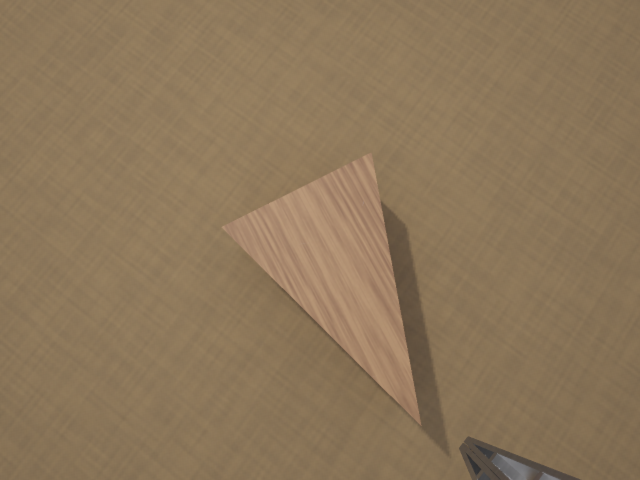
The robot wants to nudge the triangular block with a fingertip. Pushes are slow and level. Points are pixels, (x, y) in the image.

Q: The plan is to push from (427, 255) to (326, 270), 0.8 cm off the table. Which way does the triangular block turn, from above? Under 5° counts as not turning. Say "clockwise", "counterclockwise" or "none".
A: none
